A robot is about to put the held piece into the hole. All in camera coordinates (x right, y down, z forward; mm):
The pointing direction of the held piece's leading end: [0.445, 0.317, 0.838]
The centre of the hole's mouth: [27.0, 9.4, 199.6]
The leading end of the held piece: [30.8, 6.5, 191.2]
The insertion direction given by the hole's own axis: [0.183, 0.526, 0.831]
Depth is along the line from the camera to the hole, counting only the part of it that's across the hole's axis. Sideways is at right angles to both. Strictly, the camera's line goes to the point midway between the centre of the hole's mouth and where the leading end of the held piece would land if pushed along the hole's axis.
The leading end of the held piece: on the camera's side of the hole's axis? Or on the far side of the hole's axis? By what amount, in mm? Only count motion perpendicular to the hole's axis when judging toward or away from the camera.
camera's side, 2.2 mm
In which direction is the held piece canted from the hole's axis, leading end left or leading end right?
right
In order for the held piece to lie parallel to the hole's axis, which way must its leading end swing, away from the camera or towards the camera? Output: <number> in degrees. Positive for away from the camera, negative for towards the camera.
-10
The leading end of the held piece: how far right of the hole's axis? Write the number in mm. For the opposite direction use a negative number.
5.3
